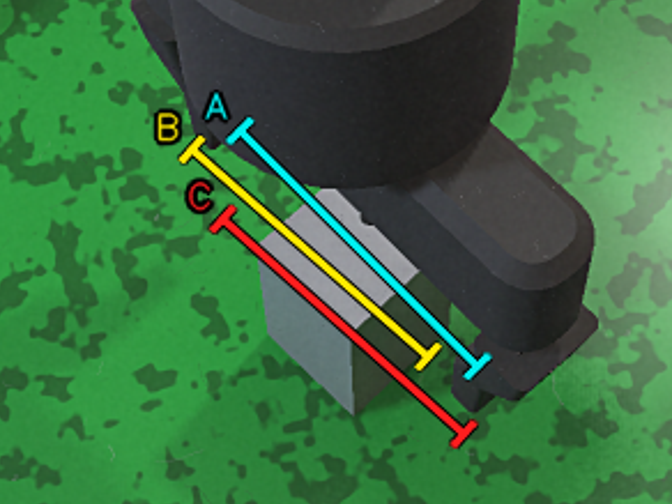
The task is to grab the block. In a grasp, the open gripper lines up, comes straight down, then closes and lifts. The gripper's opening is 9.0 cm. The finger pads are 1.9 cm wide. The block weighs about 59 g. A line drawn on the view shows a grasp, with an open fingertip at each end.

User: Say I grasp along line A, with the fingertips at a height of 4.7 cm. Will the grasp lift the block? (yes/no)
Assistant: yes
